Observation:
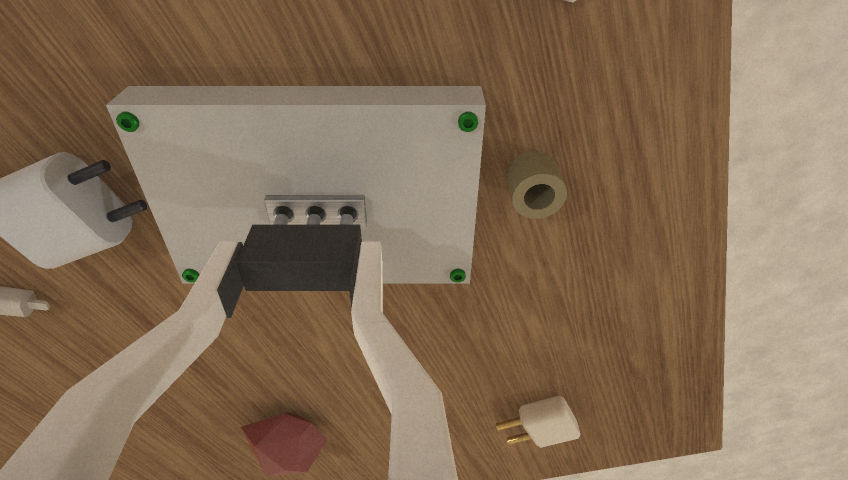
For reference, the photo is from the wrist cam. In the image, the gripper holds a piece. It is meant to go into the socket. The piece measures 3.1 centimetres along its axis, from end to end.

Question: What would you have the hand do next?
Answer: It's lined up and straight, so slide it straight in.

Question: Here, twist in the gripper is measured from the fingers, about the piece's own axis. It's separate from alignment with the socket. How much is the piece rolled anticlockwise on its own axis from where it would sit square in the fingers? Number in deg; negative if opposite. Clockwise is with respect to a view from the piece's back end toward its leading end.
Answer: 0.0

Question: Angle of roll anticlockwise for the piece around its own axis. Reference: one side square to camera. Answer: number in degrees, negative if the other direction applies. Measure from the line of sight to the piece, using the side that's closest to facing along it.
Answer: +19.8

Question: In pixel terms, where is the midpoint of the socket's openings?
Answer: (315, 214)

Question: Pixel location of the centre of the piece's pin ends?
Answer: (314, 219)

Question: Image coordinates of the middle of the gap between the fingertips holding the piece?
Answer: (302, 255)

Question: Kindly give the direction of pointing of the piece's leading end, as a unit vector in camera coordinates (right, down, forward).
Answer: [0.00, -0.63, 0.77]

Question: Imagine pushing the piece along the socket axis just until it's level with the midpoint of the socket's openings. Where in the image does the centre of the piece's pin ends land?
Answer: (315, 214)
